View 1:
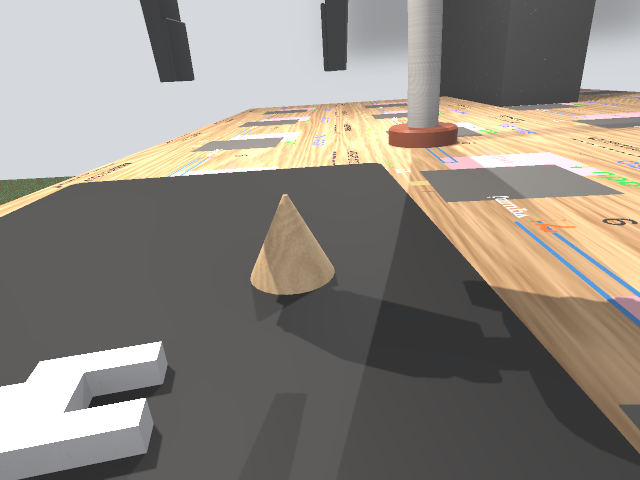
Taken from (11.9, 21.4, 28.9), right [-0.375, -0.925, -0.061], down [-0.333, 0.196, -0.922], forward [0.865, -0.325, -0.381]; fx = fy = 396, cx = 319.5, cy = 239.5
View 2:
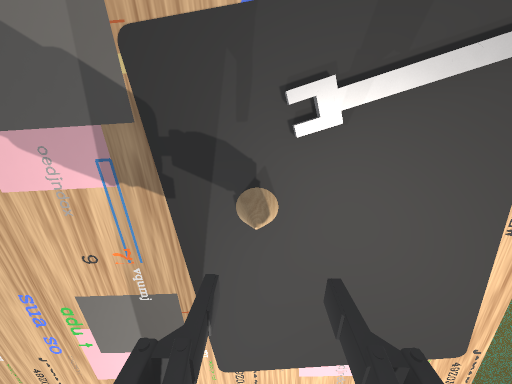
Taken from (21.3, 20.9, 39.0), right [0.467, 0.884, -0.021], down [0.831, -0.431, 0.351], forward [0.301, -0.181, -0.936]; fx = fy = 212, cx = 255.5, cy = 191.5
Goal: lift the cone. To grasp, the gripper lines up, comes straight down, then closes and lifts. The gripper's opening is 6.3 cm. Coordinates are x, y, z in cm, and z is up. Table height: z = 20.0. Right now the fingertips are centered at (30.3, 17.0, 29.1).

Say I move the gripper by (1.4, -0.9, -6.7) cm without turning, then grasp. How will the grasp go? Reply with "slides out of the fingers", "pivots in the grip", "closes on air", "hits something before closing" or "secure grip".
closes on air

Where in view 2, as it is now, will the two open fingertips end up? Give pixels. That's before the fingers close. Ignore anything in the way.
(232, 244) and (301, 246)
